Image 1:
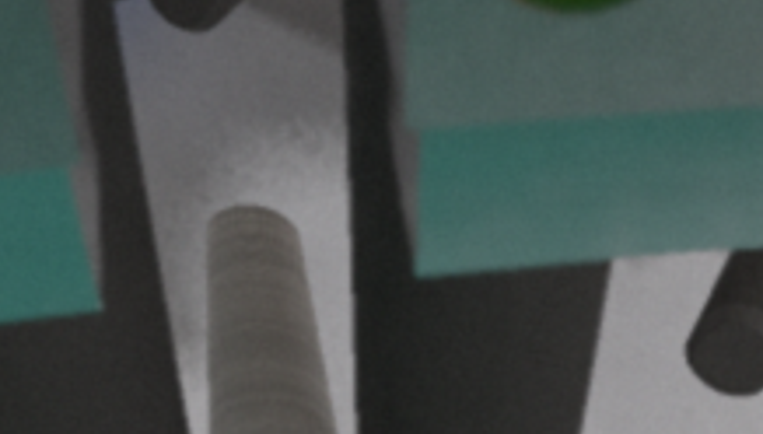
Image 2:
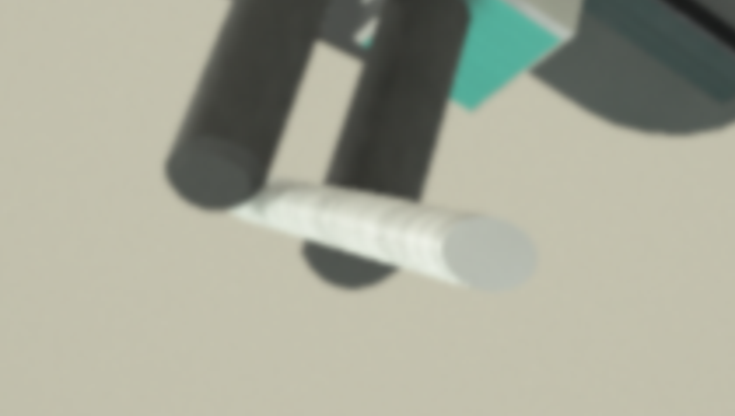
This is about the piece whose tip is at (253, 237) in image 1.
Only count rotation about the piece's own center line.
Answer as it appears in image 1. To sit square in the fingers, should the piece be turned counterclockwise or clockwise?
Counterclockwise
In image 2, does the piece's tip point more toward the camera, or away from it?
Toward
